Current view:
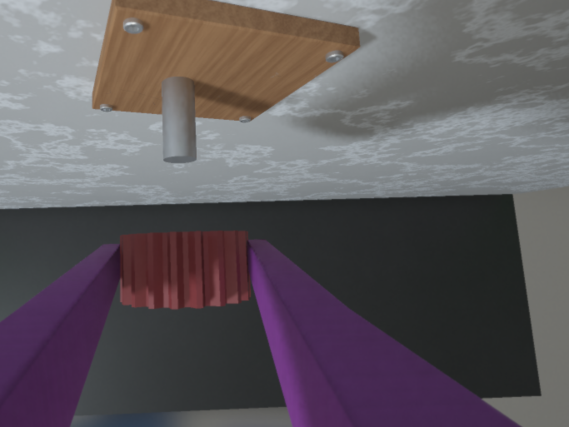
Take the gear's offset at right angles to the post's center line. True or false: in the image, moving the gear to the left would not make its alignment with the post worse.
True
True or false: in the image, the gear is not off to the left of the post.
True
